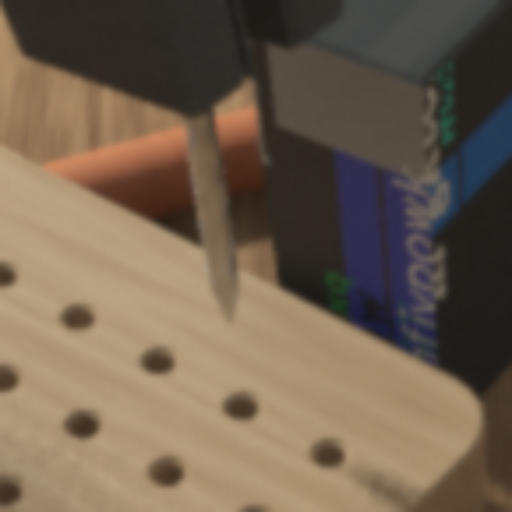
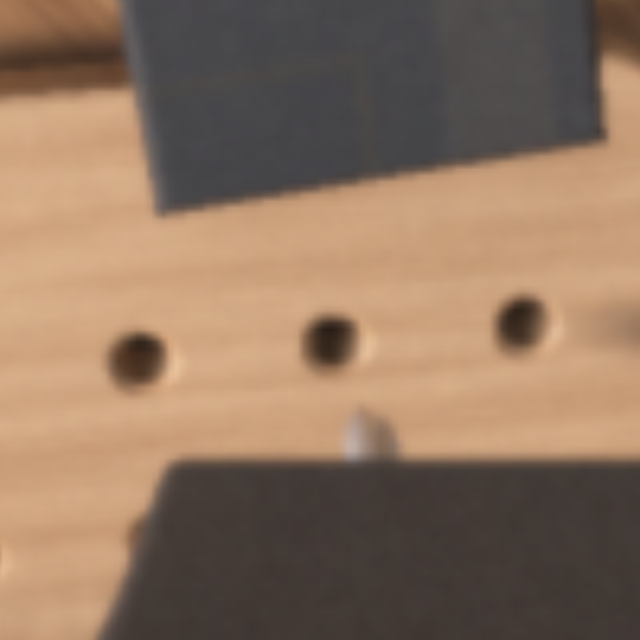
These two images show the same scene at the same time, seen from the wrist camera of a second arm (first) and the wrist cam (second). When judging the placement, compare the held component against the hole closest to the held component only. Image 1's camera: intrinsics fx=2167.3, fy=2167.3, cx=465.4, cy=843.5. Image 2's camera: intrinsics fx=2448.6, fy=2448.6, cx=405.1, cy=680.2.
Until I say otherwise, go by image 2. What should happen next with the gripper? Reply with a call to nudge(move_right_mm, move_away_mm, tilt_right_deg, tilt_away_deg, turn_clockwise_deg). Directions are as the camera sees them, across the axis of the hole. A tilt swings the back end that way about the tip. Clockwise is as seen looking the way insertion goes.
nudge(0.0, 0.0, 0, 0, 0)
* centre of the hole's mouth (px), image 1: (243, 405)
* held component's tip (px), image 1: (230, 321)
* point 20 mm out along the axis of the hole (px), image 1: (220, 251)
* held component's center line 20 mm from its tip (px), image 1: (204, 152)
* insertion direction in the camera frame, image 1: [0.03, 0.57, 0.82]
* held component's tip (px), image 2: (359, 410)
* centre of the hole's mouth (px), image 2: (337, 344)
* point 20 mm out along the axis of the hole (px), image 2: (379, 468)
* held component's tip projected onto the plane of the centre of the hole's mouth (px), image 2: (337, 344)
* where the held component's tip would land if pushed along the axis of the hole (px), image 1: (243, 405)
